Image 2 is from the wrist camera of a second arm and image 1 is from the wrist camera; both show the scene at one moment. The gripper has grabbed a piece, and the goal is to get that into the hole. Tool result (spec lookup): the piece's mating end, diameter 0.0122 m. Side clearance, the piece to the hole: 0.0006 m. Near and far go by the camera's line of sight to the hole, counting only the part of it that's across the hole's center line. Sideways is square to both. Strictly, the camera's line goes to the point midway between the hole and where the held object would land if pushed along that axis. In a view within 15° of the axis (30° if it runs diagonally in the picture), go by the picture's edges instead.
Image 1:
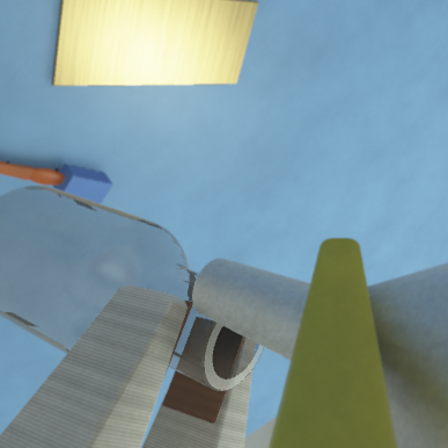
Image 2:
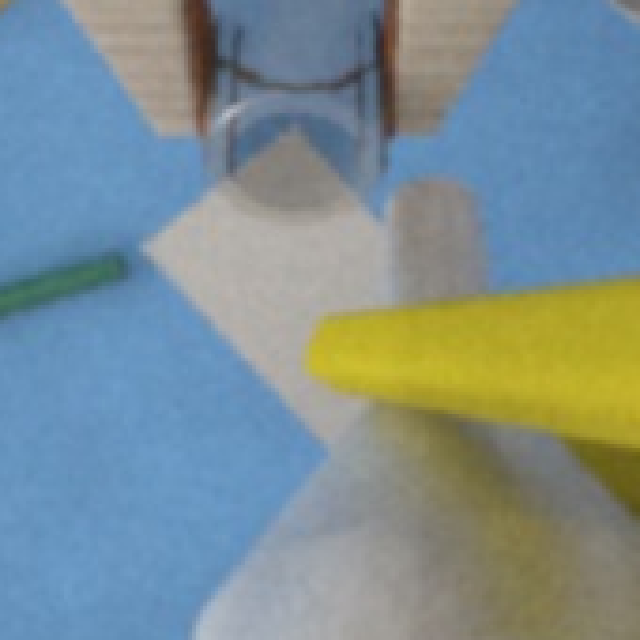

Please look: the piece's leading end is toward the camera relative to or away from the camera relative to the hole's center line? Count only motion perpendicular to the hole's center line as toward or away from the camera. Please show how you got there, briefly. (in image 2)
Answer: Image 2: leading end at [432, 211], hole at [295, 163]
Image 1: leading end at [214, 286], hole at [238, 342]
Let g be the gap along the axis, d the offset away from image 2's camera, and s the offset to the right in image 2
s ≈ 13.5 mm
In image 2 it looks 4.3 mm out along the axis: 0.7 g + 0.72 d - 0.05 s = 4.3
In image 1 it looks -6.5 mm across the axis (down is positive): -1.0 d + 0.02 s = -6.5
Solving: g = 0.1 mm, d = 6.8 mm
Answer: Away
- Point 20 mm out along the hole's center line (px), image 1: [329, 383]
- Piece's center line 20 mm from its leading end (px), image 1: [310, 324]
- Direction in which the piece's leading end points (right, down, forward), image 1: [-0.84, -0.18, 0.51]
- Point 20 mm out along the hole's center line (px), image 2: [291, 321]
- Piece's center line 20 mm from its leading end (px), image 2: [440, 366]
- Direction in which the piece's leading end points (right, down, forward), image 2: [0.00, -0.80, 0.59]
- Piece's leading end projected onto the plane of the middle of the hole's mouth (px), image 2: [432, 210]
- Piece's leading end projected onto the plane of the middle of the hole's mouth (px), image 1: [213, 286]
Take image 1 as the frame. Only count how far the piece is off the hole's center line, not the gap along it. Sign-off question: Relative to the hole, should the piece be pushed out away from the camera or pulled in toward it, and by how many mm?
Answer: Out away from the camera, 13.4 mm
